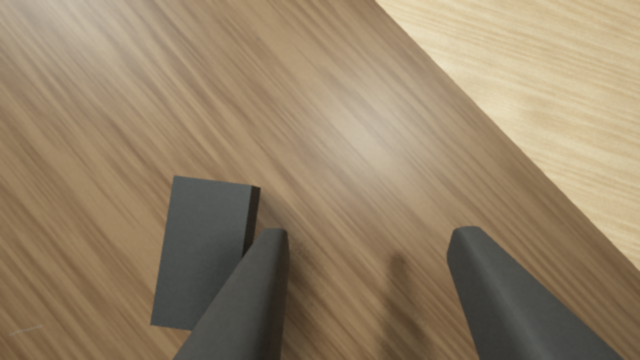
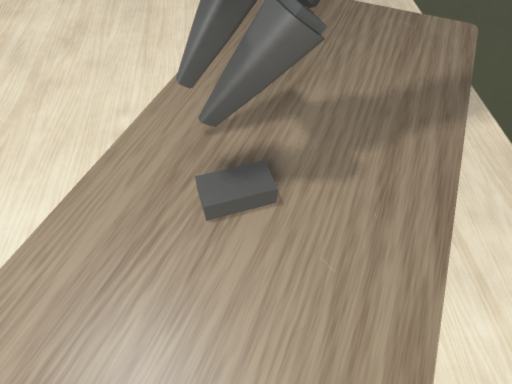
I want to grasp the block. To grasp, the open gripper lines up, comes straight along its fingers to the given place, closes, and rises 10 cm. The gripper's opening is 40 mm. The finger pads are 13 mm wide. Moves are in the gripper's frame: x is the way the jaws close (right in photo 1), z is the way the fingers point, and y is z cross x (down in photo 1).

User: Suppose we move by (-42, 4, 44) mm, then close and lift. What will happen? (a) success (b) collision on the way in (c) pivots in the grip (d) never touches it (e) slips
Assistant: b

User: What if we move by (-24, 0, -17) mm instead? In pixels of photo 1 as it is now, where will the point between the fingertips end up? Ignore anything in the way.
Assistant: (261, 302)

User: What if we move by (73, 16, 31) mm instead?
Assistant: (566, 208)

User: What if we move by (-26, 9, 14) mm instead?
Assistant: (275, 232)
